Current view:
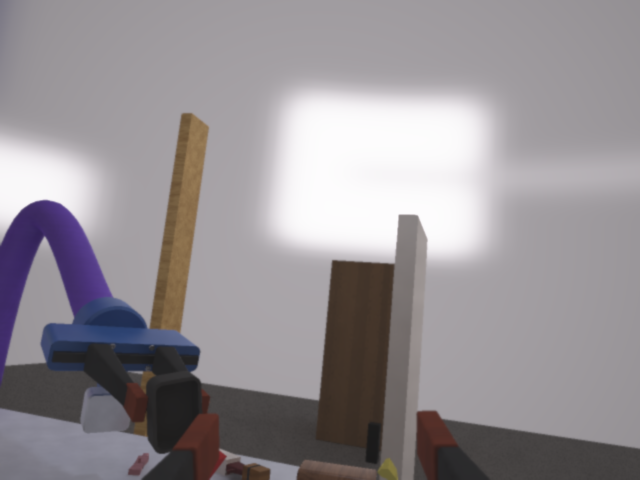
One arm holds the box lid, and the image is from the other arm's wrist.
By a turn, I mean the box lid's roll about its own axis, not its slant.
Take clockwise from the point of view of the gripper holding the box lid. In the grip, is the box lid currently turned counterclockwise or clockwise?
clockwise
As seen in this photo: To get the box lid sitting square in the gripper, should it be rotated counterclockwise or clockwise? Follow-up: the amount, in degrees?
clockwise, 11 degrees
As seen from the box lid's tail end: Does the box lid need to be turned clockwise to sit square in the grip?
no
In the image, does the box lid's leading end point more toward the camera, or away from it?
toward
